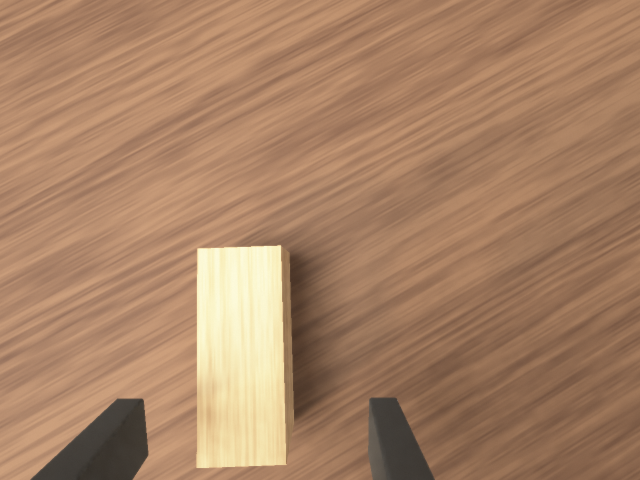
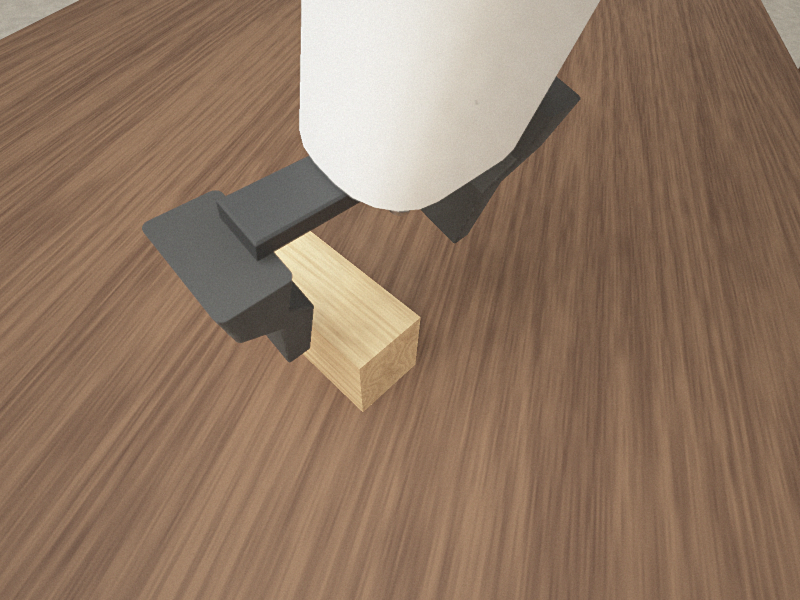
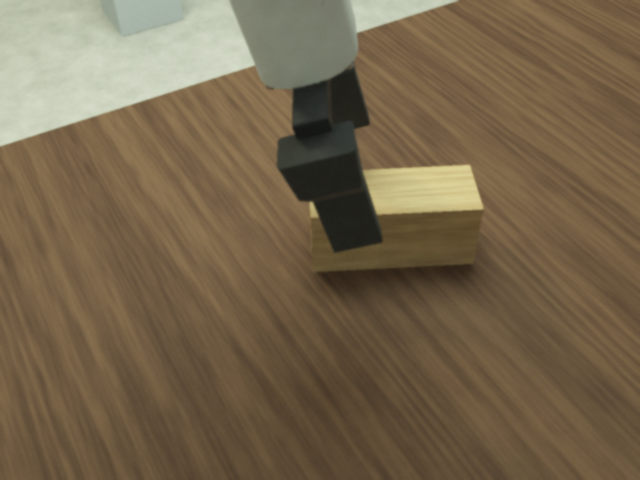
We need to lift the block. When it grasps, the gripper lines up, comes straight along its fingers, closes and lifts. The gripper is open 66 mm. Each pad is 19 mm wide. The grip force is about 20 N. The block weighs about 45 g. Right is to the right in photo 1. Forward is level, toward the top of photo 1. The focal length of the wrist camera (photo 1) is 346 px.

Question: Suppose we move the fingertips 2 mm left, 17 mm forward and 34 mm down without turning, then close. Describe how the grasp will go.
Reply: It's held firmly, and lifts cleanly.

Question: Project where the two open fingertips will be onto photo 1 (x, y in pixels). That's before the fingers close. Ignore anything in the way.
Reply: (186, 347) and (351, 346)

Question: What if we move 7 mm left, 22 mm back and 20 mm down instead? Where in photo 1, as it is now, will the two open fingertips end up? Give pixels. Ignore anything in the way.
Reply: (149, 471) and (340, 470)
